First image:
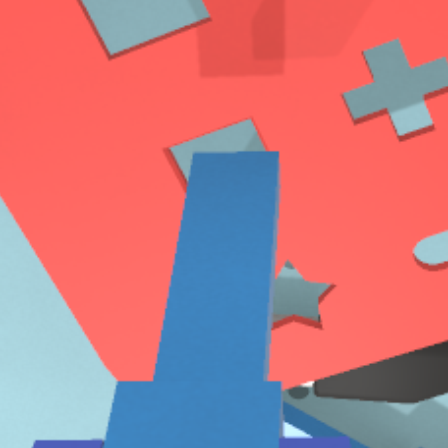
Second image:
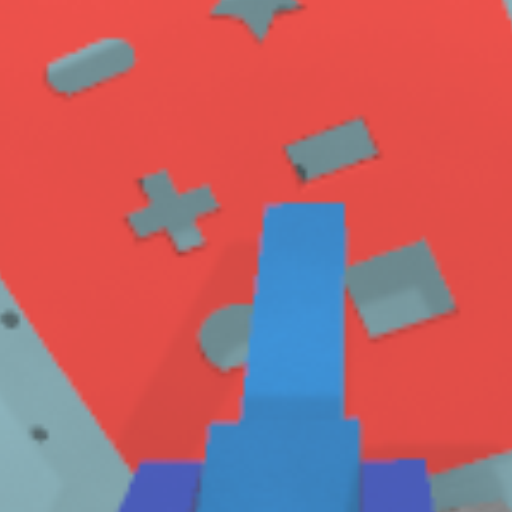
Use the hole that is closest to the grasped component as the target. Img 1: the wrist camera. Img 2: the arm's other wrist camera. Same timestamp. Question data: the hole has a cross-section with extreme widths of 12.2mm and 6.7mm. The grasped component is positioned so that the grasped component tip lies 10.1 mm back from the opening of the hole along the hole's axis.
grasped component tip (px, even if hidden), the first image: (237, 167)
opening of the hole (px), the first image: (218, 156)
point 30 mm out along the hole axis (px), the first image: (202, 286)
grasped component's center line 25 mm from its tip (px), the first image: (223, 282)
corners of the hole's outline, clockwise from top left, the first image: (166, 150), (250, 120), (270, 161), (187, 190)
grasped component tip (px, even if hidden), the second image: (306, 217)
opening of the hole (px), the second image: (330, 154)
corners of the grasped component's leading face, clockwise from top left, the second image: (271, 206), (339, 203), (341, 228), (273, 230)
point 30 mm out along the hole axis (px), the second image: (324, 272)
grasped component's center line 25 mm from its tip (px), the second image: (299, 326)
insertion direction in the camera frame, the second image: [0.04, -0.53, 0.84]
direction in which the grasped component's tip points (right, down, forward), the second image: [0.03, -0.54, 0.84]
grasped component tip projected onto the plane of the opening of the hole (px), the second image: (309, 180)
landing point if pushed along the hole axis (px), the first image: (241, 128)
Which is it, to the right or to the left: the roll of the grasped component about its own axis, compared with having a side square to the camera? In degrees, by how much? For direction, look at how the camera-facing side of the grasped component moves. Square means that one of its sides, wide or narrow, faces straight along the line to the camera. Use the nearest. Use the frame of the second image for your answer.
7° left
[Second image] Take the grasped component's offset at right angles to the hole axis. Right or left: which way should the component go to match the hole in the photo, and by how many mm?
Right, 2.8 mm
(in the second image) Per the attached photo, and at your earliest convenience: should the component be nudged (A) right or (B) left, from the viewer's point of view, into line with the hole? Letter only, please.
A
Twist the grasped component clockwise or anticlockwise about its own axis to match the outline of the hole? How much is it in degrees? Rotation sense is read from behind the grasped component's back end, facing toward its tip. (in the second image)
21° anticlockwise
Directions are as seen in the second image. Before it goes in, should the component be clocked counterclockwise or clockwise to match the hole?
counterclockwise
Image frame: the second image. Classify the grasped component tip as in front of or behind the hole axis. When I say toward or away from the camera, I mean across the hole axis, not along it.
behind
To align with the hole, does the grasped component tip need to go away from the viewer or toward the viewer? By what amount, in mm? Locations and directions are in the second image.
4.5 mm toward
